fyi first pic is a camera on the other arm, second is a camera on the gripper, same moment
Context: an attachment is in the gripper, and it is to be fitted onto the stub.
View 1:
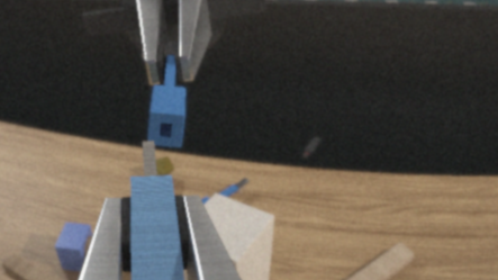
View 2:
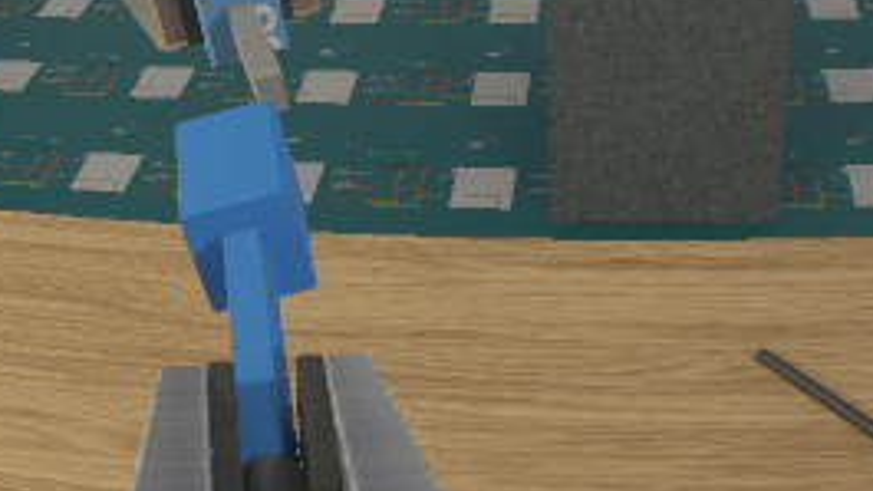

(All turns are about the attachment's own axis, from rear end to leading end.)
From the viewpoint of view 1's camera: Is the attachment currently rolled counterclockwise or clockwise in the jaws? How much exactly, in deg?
clockwise, 13°
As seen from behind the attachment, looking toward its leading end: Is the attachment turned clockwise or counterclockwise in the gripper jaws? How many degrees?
counterclockwise, 13°
